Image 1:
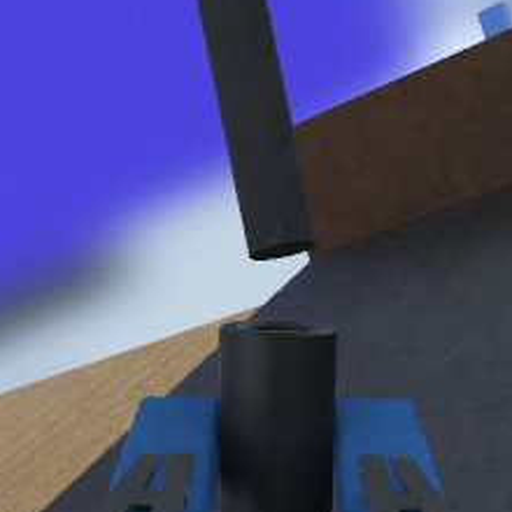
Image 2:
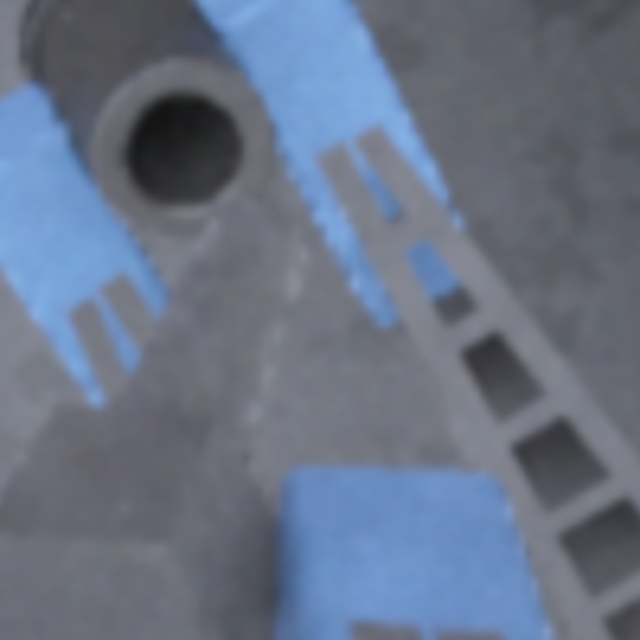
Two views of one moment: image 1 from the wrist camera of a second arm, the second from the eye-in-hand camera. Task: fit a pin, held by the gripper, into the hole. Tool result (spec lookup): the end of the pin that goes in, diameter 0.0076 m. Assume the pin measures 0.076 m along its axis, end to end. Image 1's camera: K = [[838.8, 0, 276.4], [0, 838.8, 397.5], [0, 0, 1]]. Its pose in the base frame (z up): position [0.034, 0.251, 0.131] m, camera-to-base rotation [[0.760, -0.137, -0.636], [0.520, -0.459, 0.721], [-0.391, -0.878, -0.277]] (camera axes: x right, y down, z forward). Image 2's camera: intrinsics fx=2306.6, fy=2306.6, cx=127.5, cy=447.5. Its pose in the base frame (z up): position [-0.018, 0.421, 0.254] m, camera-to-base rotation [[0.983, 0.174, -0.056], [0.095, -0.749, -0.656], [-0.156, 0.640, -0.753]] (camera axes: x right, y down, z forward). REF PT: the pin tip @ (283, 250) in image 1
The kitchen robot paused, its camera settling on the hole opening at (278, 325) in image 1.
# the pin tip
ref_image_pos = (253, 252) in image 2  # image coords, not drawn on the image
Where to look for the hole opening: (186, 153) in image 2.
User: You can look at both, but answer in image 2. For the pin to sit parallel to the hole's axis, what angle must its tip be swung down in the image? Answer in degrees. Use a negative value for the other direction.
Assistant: -5

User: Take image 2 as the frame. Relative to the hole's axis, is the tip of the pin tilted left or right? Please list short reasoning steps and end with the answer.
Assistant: Tip at (253, 252)
50 mm back along its center line: (158, 481)
If it were straight, that would be at (450, 561)
The difference has a component of 285.0 px left
At about 19.1 px/mm, that's 285.0 / 19.1 = 14.9 mm
Its rear end leans asin(14.9 / 50) = 17° that way, so its tip points right
So: Right

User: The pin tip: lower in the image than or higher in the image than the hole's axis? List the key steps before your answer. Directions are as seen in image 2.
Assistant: Tip at (253, 252), hole at (186, 153)
Gap along the axis ≈ 8.9 mm
Pushed straight in, it lands at (229, 214)
Its miss has a component of 63.4 px down in the image
Scale that way ≈ 12.96 px/mm
Offset = 63.4 / 12.96 = 4.9 mm
So: Lower

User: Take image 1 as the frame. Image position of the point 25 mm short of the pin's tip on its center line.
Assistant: (237, 29)

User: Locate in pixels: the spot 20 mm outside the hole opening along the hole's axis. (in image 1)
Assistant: (280, 149)

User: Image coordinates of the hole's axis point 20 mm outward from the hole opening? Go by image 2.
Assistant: (239, 238)

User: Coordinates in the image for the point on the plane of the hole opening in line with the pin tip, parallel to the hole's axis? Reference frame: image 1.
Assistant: (282, 331)

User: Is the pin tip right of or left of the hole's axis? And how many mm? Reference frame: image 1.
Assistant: Right, 0.5 mm

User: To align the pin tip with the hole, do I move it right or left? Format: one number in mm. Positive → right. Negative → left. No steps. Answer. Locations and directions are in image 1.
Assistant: -0.5
